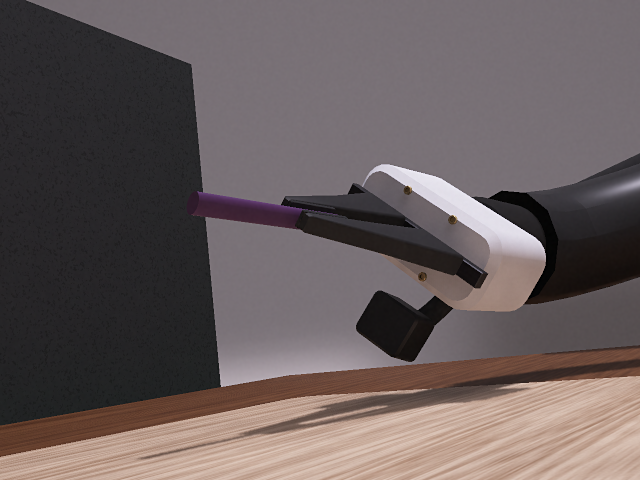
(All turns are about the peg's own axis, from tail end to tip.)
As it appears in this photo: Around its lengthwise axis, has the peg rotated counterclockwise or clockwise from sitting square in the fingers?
counterclockwise

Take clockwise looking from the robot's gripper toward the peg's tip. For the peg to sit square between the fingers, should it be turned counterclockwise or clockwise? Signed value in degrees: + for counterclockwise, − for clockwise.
6

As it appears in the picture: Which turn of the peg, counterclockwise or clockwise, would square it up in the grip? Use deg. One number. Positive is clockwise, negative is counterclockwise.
6

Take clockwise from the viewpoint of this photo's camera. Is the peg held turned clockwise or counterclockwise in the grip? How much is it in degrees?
6° counterclockwise
